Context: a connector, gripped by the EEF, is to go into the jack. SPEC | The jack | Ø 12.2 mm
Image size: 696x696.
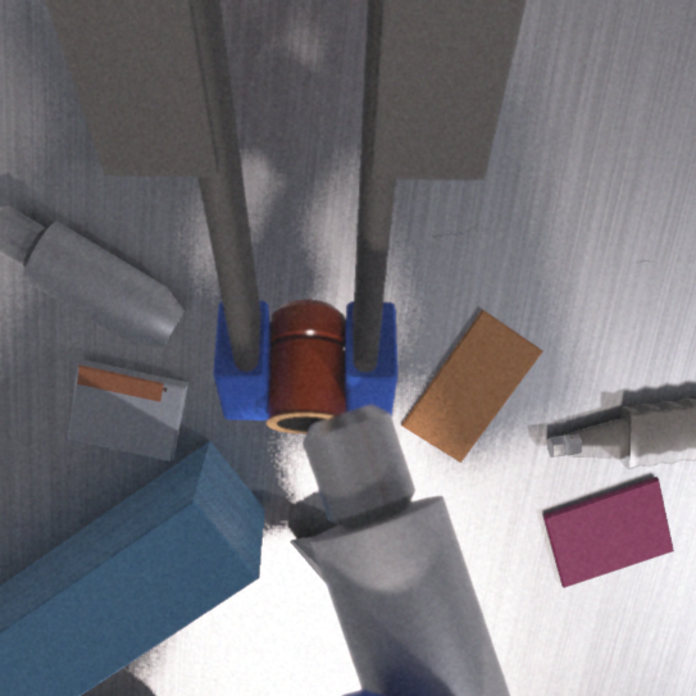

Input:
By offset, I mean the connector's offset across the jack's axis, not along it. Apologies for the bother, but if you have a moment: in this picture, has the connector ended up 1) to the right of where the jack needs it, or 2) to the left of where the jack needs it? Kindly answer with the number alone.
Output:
1
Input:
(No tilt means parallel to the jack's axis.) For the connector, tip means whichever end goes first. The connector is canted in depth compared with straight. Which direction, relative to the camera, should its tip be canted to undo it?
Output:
Away from the camera
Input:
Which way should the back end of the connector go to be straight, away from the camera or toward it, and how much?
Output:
Toward the camera, 13 degrees.
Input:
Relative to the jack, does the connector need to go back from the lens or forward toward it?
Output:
Back from the lens, 54 mm.
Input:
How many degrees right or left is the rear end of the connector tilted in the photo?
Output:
19° right.
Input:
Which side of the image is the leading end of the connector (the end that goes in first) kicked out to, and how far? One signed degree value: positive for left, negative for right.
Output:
19°
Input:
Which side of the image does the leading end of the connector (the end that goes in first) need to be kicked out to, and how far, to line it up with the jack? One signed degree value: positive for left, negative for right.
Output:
-19°
